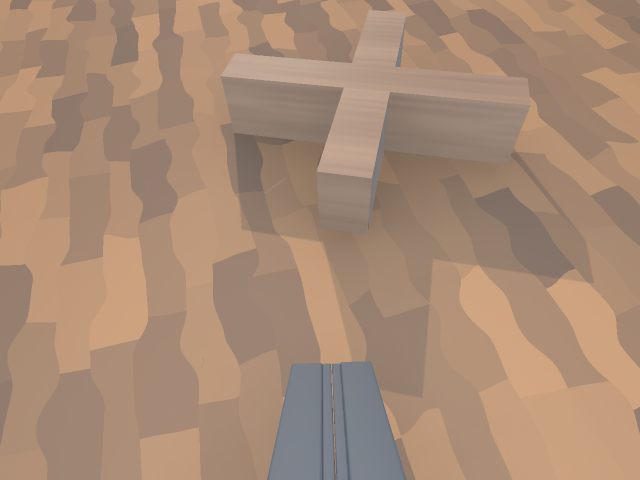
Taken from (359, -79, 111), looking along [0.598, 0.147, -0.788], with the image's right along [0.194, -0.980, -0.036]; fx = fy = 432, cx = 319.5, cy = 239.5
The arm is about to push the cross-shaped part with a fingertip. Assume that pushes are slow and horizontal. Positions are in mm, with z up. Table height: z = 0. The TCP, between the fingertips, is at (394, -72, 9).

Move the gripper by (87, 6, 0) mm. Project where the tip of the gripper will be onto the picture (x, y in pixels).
(357, 144)

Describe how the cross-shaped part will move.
It slides along with almost no turn.
